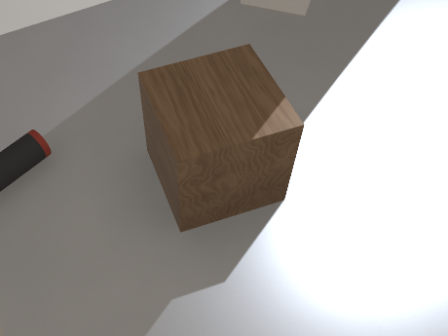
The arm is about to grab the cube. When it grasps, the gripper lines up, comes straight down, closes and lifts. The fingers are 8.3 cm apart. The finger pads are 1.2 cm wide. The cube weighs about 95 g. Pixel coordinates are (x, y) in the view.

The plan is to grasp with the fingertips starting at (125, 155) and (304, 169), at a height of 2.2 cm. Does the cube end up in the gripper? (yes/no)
yes
